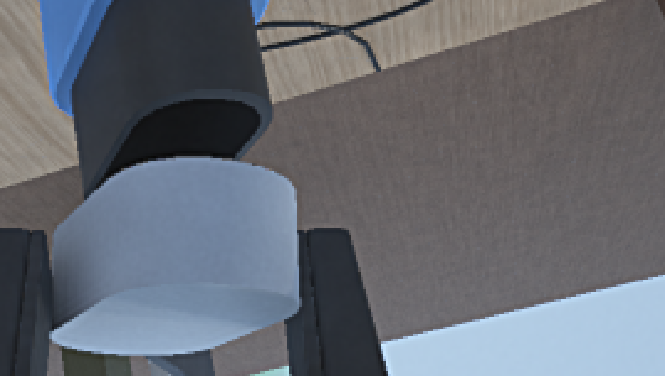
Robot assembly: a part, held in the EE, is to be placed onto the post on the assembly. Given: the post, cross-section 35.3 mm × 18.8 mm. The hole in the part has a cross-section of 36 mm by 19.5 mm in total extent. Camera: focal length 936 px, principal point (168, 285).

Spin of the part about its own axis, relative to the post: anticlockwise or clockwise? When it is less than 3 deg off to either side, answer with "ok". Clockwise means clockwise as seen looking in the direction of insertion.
clockwise
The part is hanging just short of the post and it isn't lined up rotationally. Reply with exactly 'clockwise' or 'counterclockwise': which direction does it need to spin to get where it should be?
counterclockwise
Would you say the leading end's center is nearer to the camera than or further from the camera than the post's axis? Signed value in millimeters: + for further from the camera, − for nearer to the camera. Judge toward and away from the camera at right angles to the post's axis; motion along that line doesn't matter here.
1.0
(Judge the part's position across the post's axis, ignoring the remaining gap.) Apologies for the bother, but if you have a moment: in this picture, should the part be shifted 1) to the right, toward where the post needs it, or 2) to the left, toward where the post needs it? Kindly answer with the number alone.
1
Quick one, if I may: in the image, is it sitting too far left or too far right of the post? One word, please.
left
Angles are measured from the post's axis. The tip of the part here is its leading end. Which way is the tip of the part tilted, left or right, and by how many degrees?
Right, 9 degrees
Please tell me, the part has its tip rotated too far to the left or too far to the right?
Too far to the right.
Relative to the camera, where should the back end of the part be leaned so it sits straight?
Toward the camera
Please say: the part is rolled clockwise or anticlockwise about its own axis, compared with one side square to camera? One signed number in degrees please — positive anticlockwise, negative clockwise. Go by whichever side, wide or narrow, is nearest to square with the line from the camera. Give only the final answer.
-25
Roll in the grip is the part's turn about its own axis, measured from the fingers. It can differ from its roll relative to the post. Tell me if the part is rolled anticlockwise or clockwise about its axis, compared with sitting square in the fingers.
clockwise
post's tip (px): (173, 161)
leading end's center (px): (166, 216)
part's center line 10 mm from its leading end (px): (166, 290)
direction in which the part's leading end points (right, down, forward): [0.00, -0.96, 0.27]
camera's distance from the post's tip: 12.4 cm
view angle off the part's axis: 70 deg
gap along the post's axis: 7.1 mm
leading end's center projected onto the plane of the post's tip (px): (158, 166)
